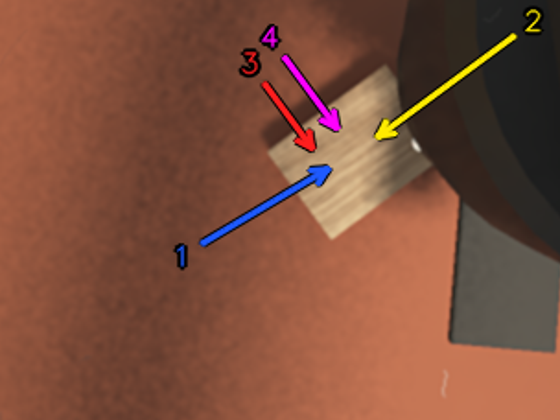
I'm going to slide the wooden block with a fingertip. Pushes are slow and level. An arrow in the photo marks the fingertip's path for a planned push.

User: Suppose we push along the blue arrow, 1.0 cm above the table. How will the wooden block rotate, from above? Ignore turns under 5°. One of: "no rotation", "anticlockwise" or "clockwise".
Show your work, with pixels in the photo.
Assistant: The push goes from (203, 243) to (327, 169).
In the photo, it goes mostly right.
The center of mass is at (356, 151).
The push's line passes through the center of mass.
Pushing right, through the center of mass, slides it with almost no turn.
Answer: no rotation
